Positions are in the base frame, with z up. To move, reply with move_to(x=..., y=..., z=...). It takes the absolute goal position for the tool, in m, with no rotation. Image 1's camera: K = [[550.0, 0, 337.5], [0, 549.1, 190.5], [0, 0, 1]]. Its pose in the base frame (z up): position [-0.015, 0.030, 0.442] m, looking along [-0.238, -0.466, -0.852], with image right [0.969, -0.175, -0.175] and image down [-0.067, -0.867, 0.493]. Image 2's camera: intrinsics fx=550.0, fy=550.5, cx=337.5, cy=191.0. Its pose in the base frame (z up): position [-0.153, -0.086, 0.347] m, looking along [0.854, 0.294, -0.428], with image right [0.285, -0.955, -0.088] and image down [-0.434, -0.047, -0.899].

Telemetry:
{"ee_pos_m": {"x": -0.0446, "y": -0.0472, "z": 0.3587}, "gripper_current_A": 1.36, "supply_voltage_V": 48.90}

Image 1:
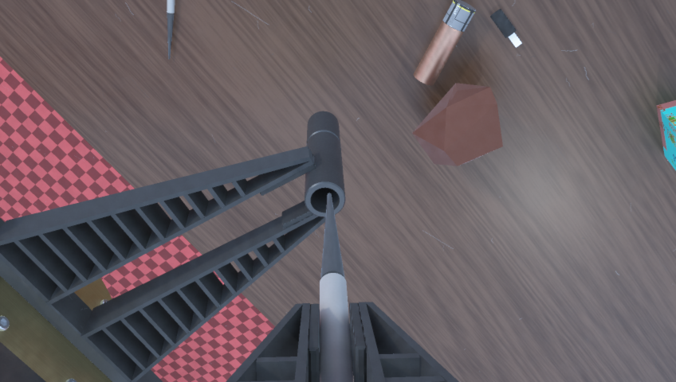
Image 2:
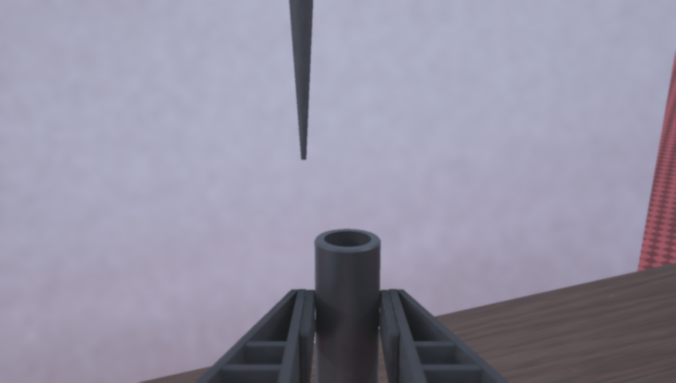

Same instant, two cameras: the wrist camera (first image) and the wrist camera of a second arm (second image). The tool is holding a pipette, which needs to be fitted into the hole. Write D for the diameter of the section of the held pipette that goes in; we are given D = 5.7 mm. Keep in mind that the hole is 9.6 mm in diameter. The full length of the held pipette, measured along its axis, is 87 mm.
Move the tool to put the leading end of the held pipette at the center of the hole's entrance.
move_to(x=-0.0507, y=-0.0571, z=0.3444)

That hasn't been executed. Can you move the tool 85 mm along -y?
move_to(x=-0.0446, y=-0.1322, z=0.3587)
